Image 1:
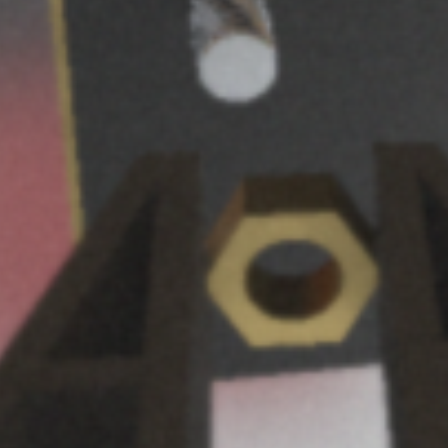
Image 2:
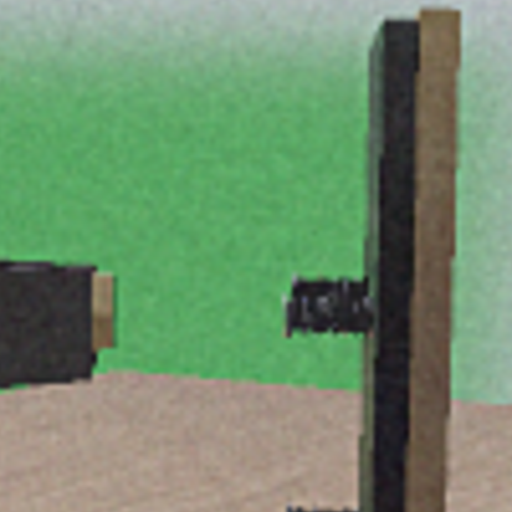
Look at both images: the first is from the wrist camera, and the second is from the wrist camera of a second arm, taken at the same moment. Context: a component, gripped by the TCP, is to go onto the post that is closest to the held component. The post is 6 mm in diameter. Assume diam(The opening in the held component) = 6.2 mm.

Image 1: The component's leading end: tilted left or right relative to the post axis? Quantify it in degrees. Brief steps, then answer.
Leading end at [291, 235]
10 mm back along its center line: [295, 327]
If it were straight, that would be at [311, 328]
The difference has a component of 15.4 px left
At about 16.79 px/mm, that's 15.4 / 16.79 = 0.9 mm
Its rear end leans asin(0.9 / 10) = 5° that way, so its leading end points right
=> right, 5 degrees
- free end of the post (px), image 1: [238, 68]
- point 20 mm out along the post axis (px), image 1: [267, 216]
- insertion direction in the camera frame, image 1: [-0.17, -0.50, 0.85]
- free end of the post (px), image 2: [285, 315]
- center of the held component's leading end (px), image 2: [115, 310]
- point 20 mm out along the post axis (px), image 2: [131, 312]
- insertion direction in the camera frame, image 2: [1.00, 0.02, -0.01]
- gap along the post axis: 22.3 mm
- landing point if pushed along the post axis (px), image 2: [285, 314]
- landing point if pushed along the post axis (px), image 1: [255, 67]

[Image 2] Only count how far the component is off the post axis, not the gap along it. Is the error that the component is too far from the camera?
Yes

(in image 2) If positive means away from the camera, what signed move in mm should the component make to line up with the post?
-1.3 mm
